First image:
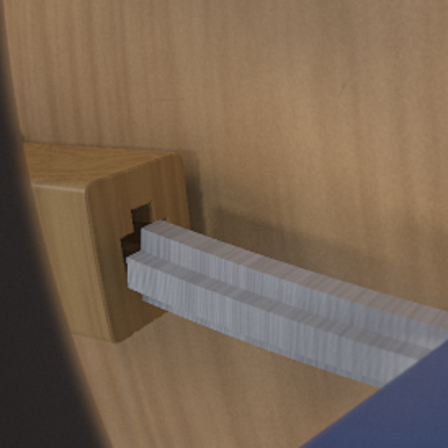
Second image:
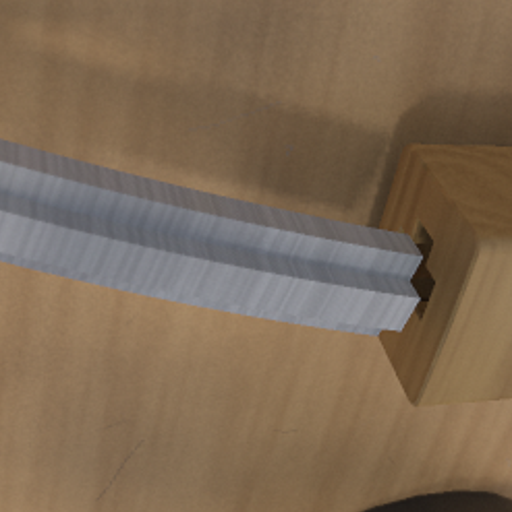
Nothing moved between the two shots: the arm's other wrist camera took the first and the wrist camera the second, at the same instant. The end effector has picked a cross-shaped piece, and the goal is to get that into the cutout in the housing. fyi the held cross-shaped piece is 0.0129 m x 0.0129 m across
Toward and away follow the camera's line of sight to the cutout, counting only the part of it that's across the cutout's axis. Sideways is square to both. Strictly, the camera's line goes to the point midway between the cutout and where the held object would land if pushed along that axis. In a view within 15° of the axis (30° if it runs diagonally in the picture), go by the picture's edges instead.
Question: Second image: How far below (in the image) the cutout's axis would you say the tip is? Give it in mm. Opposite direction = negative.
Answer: 1.8
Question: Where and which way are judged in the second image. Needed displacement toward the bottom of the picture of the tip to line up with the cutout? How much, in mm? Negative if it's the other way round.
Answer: -1.8
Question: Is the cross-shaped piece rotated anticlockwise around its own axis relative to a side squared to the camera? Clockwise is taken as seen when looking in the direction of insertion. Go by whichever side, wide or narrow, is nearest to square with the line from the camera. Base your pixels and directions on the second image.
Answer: No
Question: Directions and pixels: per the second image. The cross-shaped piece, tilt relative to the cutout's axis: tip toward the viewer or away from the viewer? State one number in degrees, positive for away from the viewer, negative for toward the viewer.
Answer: 7
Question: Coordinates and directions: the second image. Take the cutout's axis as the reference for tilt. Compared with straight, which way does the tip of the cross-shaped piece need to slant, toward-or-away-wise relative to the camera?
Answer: Toward the camera
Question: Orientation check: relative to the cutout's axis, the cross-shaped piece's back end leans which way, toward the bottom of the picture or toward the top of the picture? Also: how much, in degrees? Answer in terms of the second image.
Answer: 8° up
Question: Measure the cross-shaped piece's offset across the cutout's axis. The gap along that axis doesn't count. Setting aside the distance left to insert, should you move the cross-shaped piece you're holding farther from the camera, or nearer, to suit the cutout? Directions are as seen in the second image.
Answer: Farther
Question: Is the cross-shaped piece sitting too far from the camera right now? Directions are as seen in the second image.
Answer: No
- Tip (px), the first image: [151, 260]
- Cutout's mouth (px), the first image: [147, 244]
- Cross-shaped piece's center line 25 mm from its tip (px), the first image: [272, 305]
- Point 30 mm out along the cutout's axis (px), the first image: [288, 261]
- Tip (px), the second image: [393, 285]
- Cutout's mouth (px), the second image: [410, 272]
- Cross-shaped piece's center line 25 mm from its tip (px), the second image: [217, 253]
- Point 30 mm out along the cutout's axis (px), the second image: [194, 267]
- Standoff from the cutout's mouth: 4.4 mm
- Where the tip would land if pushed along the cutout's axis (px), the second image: [423, 285]
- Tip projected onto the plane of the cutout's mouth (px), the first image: [133, 257]
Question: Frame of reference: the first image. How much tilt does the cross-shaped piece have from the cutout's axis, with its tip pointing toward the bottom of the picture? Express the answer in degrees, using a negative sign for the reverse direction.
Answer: -10
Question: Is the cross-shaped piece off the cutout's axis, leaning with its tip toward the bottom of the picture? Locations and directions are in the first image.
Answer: No
